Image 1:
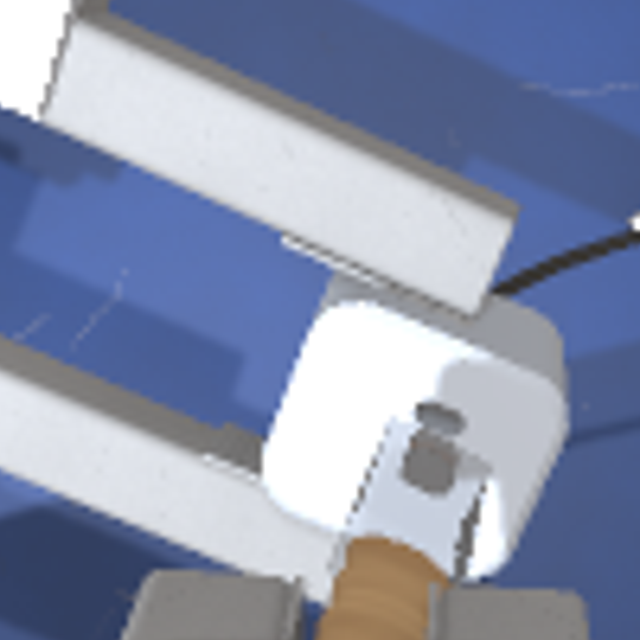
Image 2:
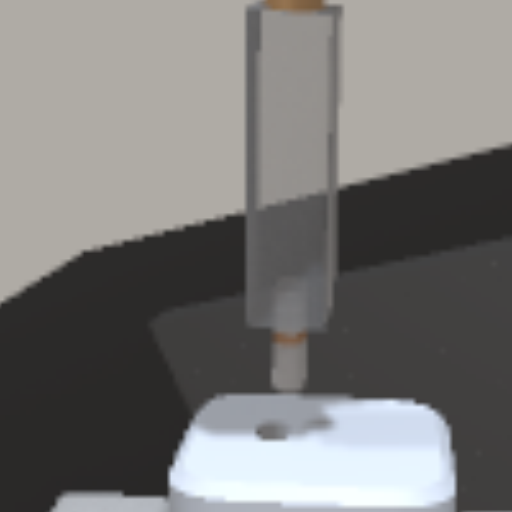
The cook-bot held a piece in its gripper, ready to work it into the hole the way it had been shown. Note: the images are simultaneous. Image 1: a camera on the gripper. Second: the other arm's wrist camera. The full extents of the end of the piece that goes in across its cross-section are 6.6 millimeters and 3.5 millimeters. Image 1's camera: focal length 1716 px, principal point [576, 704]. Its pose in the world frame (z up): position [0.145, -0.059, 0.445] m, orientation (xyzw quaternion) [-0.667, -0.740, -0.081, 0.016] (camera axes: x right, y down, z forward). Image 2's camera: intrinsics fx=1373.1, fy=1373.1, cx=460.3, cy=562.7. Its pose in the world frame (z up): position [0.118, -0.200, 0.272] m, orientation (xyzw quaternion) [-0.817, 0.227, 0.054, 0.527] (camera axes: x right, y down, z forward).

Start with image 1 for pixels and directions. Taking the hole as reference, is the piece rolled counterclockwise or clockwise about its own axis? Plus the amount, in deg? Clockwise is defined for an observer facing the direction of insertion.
Unclear from this view: probably between 15 degrees clockwise and 14 degrees counterclockwise. I'd look again from closer, or from another side.
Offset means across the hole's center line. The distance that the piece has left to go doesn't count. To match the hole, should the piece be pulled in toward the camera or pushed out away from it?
Pulled in
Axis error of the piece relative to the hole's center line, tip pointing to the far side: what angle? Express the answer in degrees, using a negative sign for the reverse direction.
+1
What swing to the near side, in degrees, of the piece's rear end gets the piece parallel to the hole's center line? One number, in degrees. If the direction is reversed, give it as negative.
-1
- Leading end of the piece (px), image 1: [435, 447]
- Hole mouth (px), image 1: [439, 419]
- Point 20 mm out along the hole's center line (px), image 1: [431, 474]
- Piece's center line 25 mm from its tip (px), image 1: [413, 518]
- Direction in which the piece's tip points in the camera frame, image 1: [0.02, -0.46, 0.89]
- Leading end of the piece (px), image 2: [289, 382]
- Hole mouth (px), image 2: [273, 430]
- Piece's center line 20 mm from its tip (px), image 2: [292, 204]
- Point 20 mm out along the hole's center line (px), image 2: [275, 255]
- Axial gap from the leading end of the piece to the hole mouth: 5.7 mm
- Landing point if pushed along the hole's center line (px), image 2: [288, 430]
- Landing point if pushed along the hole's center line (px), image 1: [437, 432]
